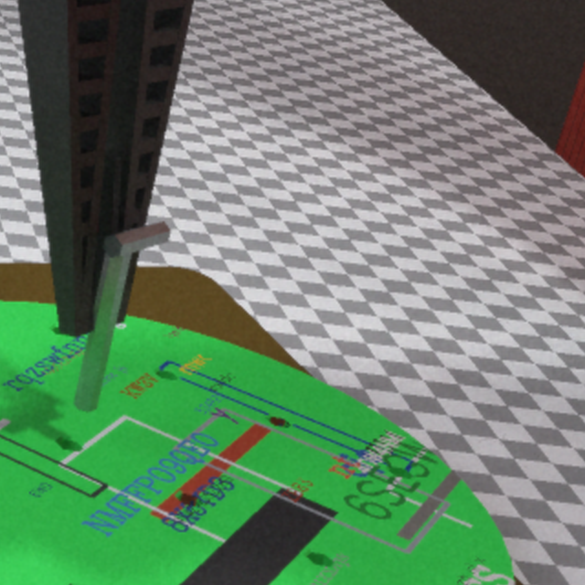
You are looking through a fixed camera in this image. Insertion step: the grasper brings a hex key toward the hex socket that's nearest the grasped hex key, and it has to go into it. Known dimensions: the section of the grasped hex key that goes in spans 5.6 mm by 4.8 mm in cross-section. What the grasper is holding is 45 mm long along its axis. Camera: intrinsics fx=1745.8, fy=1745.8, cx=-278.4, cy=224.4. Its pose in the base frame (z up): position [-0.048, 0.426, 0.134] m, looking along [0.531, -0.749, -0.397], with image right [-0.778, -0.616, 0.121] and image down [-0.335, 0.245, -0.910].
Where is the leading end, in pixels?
(84, 407)
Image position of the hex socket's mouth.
(70, 443)
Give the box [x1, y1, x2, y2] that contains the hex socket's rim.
[58, 437, 82, 450]
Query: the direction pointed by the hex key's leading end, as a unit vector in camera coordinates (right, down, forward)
[-0.11, 0.91, 0.40]
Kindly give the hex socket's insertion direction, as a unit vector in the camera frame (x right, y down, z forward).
[-0.12, 0.91, 0.40]
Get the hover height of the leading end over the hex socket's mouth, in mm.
10.6 mm
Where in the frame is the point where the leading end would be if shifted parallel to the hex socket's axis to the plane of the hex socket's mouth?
(75, 446)
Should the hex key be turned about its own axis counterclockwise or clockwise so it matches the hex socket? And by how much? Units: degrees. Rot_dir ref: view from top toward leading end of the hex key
Unclear from this view: somewhere between 10 degrees clockwise and 25 degrees counterclockwise. A closer look or another angle would help.
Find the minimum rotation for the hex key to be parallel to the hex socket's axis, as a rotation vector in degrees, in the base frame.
[1, 0, 0]
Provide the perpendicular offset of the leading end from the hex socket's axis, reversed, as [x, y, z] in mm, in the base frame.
[1.4, 0.0, 0.0]
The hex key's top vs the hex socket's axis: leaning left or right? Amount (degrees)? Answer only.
left, 1 degree
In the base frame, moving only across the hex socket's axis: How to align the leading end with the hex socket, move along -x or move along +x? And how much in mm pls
+x, 1.4 mm
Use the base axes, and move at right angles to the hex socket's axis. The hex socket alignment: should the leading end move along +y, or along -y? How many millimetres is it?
0.0 mm
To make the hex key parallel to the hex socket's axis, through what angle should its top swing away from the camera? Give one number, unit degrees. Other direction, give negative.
1
